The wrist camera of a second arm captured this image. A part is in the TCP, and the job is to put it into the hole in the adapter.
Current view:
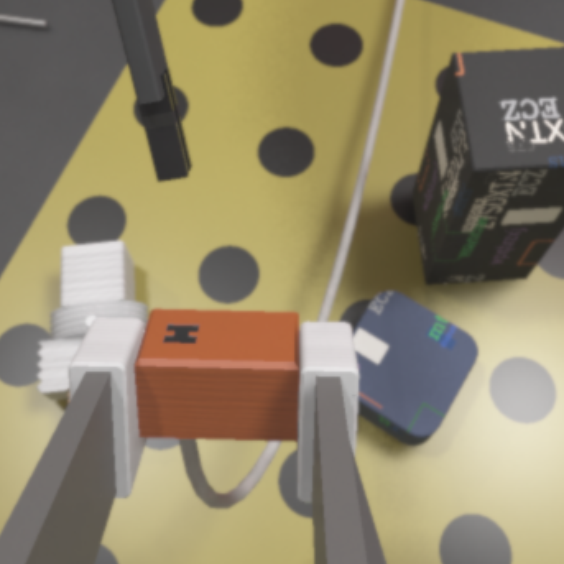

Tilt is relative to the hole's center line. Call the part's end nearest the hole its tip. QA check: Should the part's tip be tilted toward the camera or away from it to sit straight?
The tip should be tilted 5° away from the camera.
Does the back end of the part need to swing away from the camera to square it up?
No
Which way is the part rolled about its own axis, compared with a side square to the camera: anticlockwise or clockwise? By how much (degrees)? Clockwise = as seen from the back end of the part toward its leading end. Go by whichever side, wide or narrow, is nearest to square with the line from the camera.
13° clockwise
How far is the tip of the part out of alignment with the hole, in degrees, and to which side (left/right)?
11 degrees, right
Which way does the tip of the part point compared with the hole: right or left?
Right
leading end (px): (175, 174)
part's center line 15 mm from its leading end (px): (153, 83)
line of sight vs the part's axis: 72°
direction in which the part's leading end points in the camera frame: [0.18, 0.92, 0.35]
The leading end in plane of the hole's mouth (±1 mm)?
no
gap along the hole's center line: 0.030 m
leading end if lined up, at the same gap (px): (174, 174)
